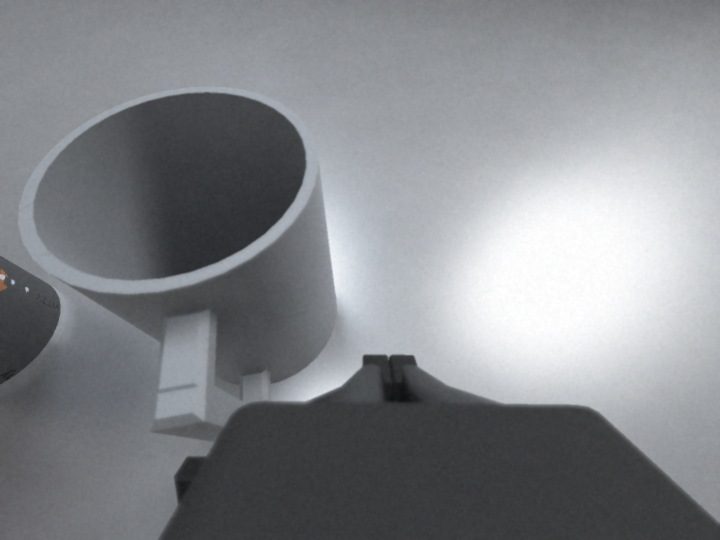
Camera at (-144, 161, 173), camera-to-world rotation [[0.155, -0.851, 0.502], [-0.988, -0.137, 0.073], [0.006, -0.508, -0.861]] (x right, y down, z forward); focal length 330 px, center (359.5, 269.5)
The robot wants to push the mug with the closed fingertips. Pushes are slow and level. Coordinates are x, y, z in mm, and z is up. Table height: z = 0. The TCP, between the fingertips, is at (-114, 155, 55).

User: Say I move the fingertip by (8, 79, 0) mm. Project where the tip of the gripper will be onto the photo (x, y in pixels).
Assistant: (186, 315)

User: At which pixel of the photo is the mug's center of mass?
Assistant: (239, 282)

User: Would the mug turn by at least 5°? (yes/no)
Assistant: yes
